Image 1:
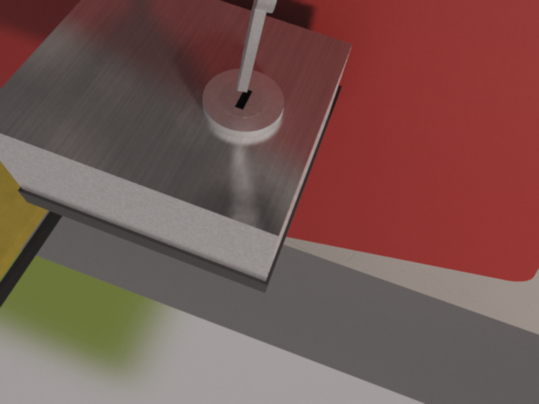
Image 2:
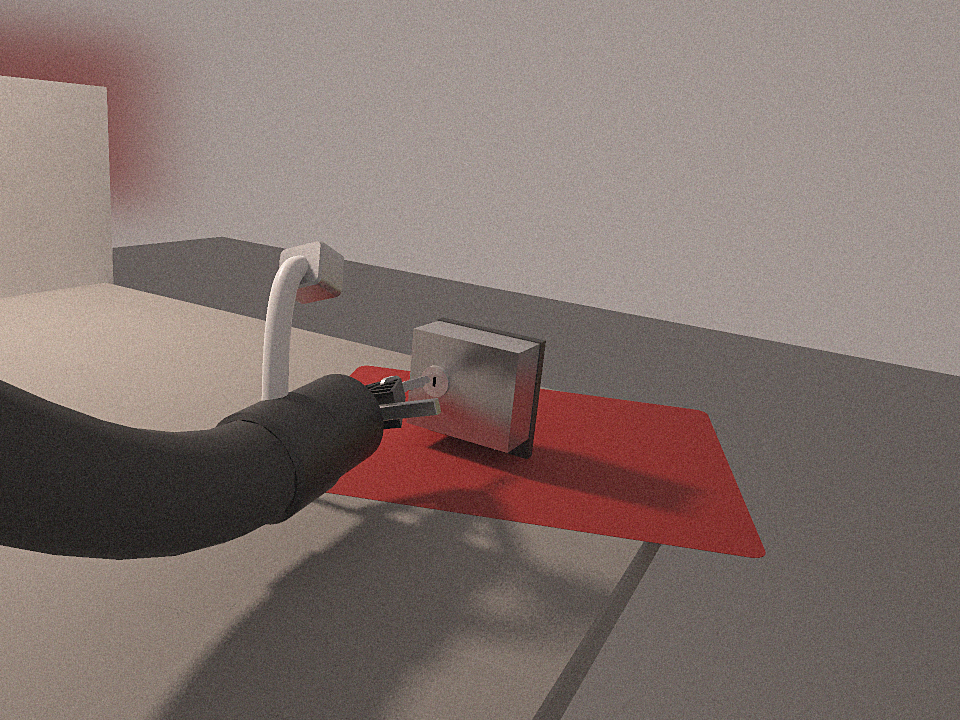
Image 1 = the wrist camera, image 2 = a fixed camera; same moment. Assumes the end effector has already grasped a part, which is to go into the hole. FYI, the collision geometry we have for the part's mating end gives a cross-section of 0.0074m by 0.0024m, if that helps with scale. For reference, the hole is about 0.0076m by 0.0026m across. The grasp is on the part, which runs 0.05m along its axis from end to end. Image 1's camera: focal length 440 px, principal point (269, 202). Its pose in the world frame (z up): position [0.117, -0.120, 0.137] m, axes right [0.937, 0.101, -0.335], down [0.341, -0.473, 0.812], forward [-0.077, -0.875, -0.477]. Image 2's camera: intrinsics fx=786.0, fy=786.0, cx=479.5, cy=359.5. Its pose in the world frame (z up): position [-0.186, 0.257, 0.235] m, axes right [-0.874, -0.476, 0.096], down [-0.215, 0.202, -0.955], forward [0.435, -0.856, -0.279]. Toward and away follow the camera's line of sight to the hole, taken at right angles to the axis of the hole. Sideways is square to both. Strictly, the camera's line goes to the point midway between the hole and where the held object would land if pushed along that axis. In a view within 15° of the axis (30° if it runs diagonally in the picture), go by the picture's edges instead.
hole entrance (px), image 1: (243, 98)
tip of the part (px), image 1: (241, 87)
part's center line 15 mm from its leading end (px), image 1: (250, 46)
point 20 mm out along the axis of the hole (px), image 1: (247, 43)
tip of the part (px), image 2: (428, 380)
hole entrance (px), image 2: (434, 381)
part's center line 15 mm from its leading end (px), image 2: (415, 383)
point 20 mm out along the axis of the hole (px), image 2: (419, 388)
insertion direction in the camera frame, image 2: [0.48, -0.20, 0.86]
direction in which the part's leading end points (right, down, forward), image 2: [0.57, -0.16, 0.81]
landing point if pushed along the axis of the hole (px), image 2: (434, 377)
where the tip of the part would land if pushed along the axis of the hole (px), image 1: (240, 106)
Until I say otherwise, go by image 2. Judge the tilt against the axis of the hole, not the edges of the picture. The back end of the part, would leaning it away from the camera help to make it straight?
No
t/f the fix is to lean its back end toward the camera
true
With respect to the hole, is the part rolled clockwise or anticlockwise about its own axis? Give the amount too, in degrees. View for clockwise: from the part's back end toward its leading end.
18.7° anticlockwise
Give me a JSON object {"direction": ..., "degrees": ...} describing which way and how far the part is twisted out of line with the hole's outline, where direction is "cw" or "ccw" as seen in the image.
{"direction": "ccw", "degrees": 18.7}
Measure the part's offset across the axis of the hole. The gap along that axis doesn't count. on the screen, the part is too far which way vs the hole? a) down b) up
b
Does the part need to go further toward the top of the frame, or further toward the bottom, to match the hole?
Further toward the bottom
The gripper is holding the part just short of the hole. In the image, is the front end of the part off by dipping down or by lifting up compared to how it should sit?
down
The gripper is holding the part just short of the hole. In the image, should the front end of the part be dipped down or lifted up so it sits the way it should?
up
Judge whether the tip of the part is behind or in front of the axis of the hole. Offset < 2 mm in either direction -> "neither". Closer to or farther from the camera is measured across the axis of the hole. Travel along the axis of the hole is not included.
neither
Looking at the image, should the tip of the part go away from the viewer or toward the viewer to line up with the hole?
away
